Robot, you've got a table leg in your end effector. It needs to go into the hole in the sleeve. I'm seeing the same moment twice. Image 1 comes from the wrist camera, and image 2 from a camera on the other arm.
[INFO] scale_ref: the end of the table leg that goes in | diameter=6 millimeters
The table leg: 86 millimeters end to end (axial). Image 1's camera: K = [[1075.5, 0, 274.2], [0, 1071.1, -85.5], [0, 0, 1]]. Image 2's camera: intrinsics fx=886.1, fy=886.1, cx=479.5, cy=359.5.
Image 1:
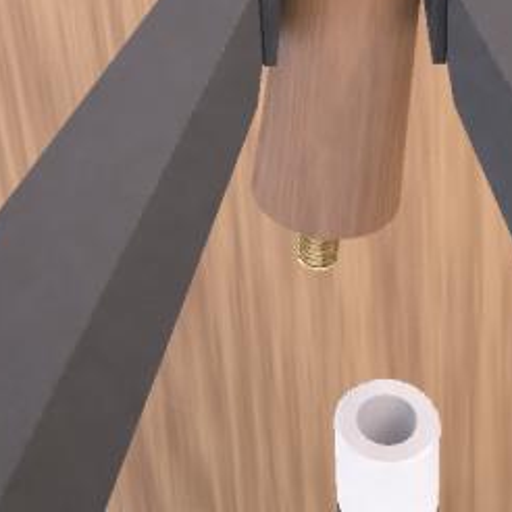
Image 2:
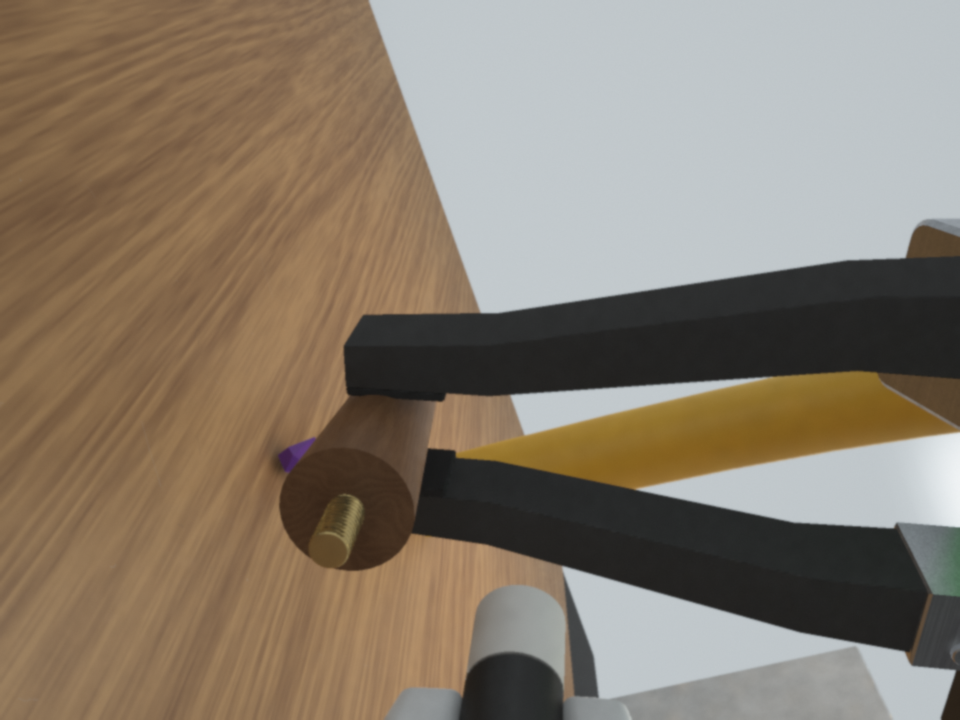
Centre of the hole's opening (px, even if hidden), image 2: x=520, y=618
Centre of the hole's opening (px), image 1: x=386, y=419
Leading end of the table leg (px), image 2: x=328, y=551
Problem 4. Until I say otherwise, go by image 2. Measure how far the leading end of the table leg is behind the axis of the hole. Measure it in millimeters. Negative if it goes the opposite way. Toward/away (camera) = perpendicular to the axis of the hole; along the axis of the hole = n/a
-3.3
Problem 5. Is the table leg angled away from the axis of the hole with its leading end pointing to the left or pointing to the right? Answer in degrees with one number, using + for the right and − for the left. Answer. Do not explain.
0
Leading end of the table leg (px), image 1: x=316, y=257
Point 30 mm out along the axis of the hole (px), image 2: x=531, y=497
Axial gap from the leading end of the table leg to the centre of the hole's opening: 0.5 mm
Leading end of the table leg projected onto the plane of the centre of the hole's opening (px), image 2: x=327, y=553
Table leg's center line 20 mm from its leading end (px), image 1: x=331, y=142
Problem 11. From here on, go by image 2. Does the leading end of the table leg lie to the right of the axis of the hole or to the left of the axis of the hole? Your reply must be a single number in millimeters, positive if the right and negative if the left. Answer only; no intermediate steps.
-28.5
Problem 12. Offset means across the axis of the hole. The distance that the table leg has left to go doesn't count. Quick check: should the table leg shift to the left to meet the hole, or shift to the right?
It should shift to the right.
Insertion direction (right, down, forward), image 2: [-0.10, 0.43, -0.90]
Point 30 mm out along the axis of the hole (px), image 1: x=384, y=223
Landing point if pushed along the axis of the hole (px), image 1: x=316, y=260
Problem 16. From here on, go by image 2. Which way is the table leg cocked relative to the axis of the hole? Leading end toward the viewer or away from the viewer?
Toward
